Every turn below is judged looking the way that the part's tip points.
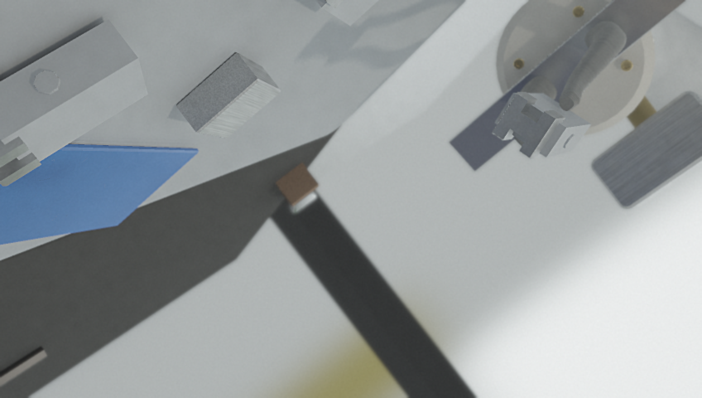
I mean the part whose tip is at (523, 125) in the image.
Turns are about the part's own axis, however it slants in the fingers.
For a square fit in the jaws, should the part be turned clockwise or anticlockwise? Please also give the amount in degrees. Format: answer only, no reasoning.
18° anticlockwise
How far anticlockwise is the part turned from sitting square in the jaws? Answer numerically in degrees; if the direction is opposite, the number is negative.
-18
